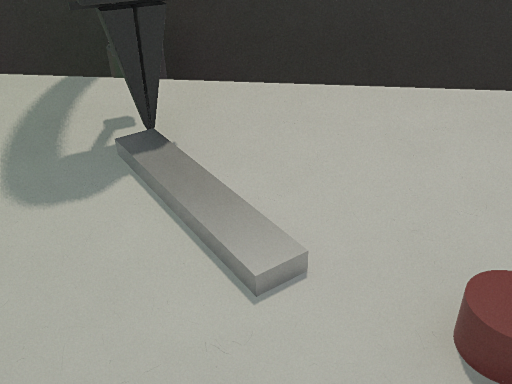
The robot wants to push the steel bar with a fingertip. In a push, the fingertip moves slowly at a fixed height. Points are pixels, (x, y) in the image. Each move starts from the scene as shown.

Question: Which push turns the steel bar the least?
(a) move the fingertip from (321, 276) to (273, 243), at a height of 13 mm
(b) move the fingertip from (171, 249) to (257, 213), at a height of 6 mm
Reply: (a)
